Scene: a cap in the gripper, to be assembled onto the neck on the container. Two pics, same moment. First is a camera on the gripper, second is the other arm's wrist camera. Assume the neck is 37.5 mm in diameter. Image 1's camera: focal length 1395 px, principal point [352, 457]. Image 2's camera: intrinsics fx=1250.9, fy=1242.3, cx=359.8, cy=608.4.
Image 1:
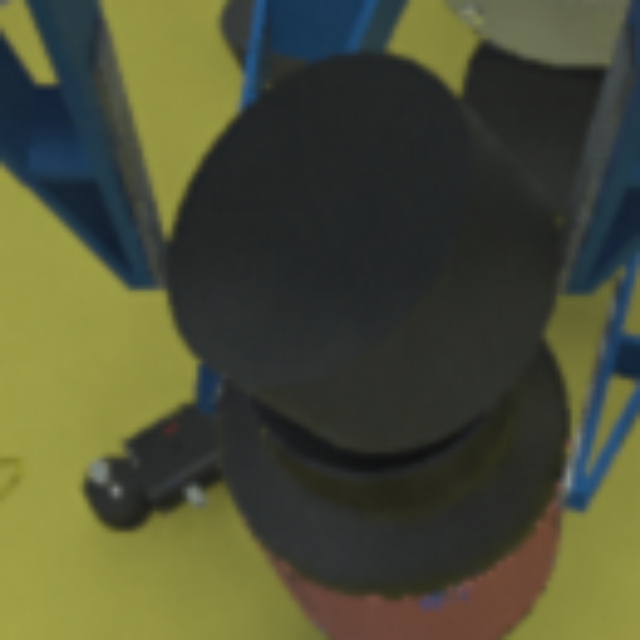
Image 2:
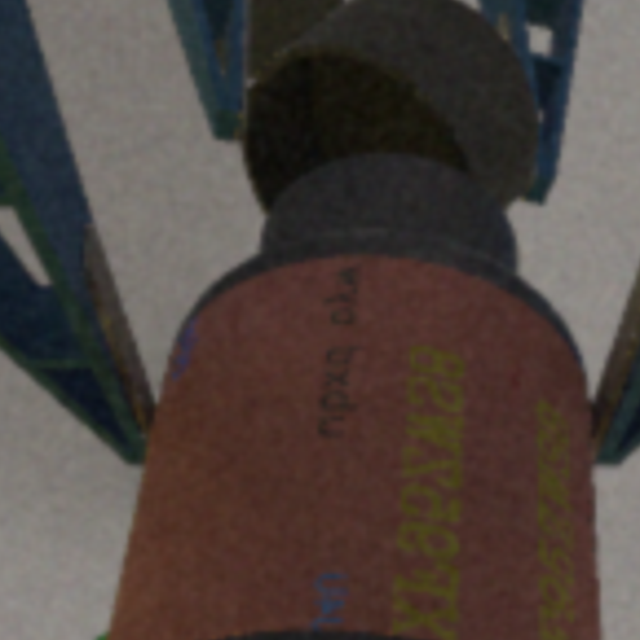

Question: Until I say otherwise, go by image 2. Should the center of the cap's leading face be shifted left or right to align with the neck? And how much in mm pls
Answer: right, 6.4 mm
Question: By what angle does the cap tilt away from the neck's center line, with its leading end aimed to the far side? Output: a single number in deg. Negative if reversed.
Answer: -3
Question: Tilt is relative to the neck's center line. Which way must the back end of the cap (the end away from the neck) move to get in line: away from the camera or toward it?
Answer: Toward it
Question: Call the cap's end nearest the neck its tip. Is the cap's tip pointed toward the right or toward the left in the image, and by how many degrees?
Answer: Toward the left, 26°
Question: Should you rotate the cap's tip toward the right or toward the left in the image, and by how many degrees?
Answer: Toward the right, 26°
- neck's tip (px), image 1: [372, 347]
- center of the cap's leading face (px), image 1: [410, 296]
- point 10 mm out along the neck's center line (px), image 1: [365, 315]
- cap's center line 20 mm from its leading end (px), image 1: [320, 223]
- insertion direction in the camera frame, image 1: [0.11, 0.33, 0.94]
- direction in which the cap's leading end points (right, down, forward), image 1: [0.54, 0.32, 0.78]
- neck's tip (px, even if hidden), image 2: [388, 261]
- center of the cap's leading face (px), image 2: [352, 180]
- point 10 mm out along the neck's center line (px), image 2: [392, 216]
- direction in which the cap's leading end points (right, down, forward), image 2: [-0.50, 0.67, -0.55]
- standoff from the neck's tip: 17.1 mm
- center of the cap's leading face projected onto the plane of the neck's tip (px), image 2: [344, 255]
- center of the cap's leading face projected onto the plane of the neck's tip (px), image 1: [419, 351]
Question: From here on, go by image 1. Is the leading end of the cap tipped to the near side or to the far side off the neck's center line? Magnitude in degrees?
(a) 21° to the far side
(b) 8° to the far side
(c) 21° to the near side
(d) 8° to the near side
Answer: d
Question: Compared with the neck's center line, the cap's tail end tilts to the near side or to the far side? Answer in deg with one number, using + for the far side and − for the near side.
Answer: 8
